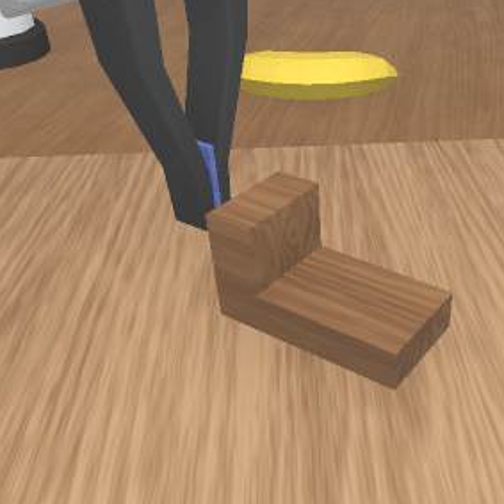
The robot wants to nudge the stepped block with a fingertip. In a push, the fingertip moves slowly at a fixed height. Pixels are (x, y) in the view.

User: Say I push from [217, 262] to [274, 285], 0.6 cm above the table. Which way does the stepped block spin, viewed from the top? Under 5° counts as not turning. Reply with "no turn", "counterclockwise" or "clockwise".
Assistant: no turn
